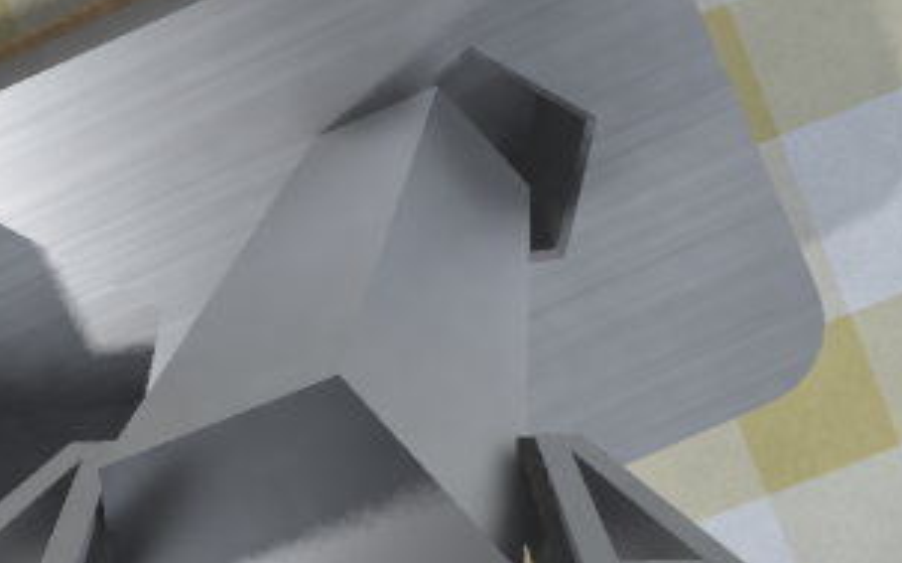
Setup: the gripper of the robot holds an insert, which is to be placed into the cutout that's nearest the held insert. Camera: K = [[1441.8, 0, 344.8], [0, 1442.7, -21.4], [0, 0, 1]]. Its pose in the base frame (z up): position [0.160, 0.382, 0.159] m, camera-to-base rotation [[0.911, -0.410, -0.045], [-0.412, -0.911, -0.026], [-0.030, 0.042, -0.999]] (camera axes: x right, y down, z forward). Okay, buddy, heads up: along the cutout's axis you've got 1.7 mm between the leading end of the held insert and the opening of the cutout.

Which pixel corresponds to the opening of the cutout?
(481, 169)
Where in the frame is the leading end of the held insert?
(414, 196)
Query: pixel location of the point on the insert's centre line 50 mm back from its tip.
(354, 390)
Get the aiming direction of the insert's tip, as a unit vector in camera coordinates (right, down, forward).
[0.13, -0.12, 0.98]
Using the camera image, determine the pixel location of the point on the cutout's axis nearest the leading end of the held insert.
(483, 173)
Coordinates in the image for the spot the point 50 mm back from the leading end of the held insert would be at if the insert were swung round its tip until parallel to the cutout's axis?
(457, 402)
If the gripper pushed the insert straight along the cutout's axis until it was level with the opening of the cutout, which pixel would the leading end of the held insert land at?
(413, 191)
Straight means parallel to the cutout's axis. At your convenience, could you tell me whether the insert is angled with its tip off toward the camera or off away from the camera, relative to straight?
Away
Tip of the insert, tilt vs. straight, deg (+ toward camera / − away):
-3°
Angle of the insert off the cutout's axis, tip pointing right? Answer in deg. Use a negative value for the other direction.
8
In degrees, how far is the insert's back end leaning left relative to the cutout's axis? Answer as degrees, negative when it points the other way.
8
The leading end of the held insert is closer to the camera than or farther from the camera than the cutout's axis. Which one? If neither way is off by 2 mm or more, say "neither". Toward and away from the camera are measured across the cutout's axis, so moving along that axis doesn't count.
neither
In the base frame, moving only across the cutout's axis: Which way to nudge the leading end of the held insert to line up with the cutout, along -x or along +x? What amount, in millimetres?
+x, 7 mm
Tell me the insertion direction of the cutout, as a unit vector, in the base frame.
[0.00, 0.10, -0.99]
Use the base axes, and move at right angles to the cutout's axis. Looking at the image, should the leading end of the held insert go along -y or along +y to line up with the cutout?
-y
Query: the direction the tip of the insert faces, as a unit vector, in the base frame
[0.12, 0.03, -0.99]
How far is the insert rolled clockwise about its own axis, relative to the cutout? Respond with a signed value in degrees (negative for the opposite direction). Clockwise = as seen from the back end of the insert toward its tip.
18
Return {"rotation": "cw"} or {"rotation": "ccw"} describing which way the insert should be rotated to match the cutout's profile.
{"rotation": "ccw"}
